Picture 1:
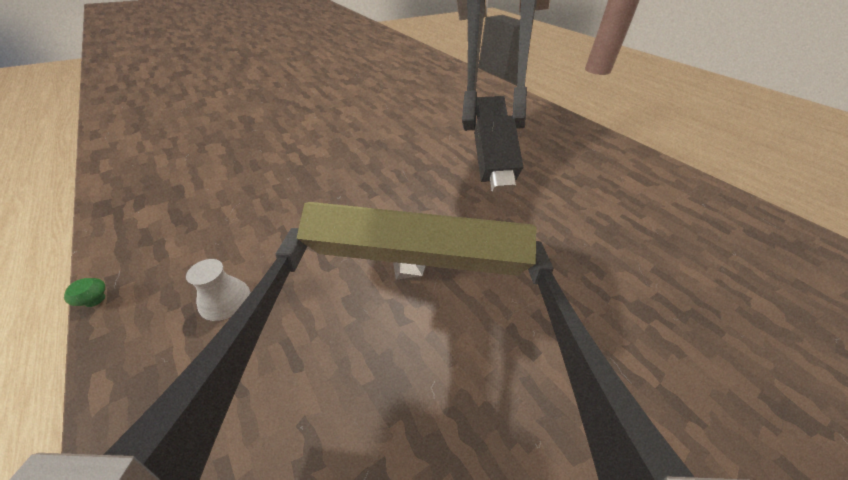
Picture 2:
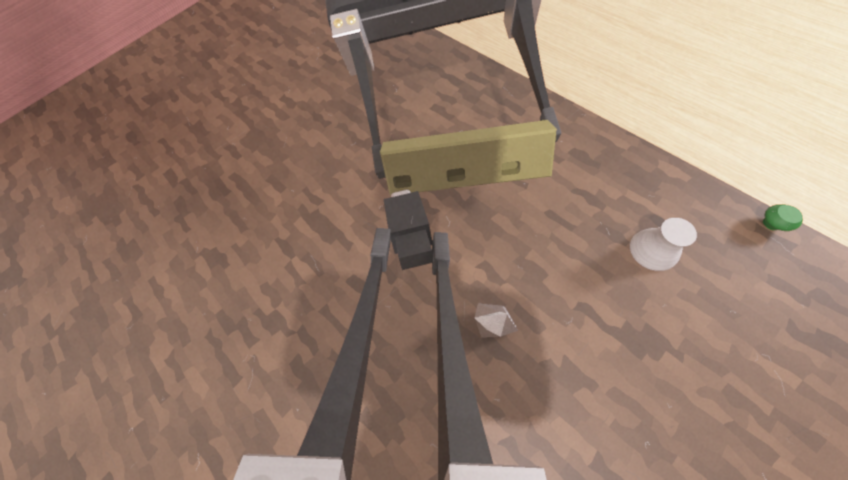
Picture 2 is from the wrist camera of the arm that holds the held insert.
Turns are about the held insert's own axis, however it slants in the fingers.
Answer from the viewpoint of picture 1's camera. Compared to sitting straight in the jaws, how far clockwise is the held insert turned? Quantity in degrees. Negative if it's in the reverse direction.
14
